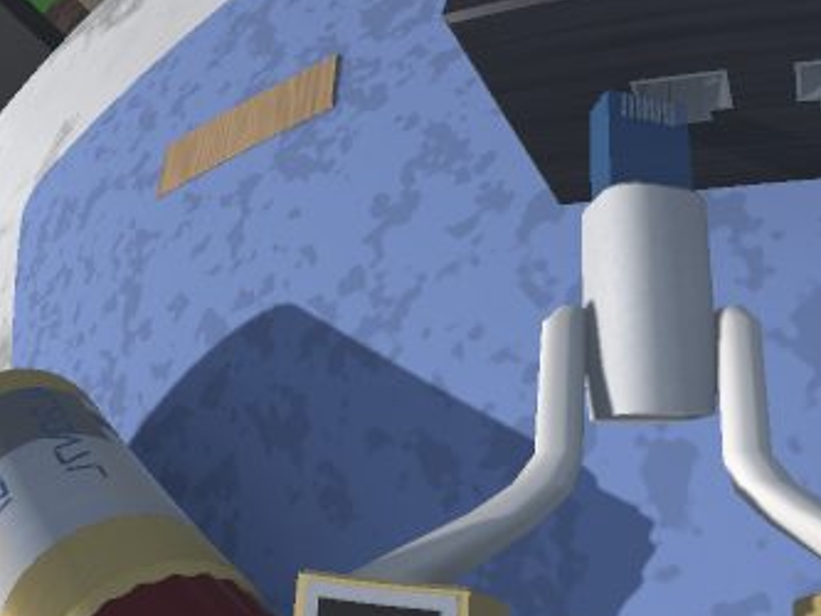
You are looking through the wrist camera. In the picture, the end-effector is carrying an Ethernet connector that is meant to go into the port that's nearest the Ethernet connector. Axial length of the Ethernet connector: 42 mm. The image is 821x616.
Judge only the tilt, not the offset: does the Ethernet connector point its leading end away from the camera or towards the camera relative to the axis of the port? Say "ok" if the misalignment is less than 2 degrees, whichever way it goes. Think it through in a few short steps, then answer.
Leading end at [637, 107]
30 mm back along its center line: [647, 318]
If it were straight, that would be at [633, 307]
The difference has a component of 14.4 px away from the camera
At about 3.22 px/mm, that's 14.4 / 3.22 = 4.5 mm
Its rear end leans asin(4.5 / 30) = 9° that way, so its leading end points towards the camera
Answer: towards

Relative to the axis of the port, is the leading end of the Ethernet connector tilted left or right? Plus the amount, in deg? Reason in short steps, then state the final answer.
Leading end at [637, 107]
30 mm back along its center line: [647, 318]
If it were straight, that would be at [633, 307]
The difference has a component of 13.6 px right
At about 8.37 px/mm, that's 13.6 / 8.37 = 1.6 mm
Its rear end leans asin(1.6 / 30) = 3° that way, so its leading end points left
Answer: 3 degrees left

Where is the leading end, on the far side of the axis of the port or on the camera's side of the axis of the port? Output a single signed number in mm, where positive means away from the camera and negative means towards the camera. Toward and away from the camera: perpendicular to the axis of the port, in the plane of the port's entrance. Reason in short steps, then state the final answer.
Leading end at [637, 107], port at [682, 94]
Gap along the axis ≈ 1.6 mm
Pushed straight in, it lands at [637, 98]
Its miss has a component of 3.7 px away from the camera
Scale that way ≈ 4.65 px/mm
Offset = 3.7 / 4.65 = 0.8 mm
Answer: 0.8

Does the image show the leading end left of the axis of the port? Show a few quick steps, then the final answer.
Leading end at [637, 107], port at [682, 94]
Gap along the axis ≈ 1.6 mm
Pushed straight in, it lands at [637, 98]
Its miss has a component of 44.9 px left
Scale that way ≈ 7.2 px/mm
Offset = 44.9 / 7.2 = 6.2 mm
Answer: yes

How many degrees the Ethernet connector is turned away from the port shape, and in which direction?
37° clockwise
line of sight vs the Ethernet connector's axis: 58 degrees
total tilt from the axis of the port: 9 degrees
